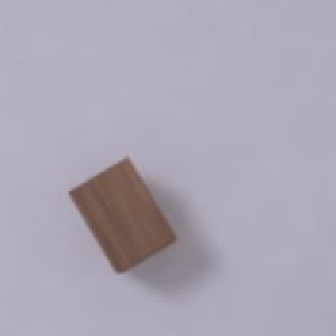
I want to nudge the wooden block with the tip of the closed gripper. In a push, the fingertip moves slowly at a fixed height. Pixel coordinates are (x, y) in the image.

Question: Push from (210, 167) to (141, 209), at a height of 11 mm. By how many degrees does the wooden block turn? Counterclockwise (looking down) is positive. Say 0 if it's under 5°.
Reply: 0
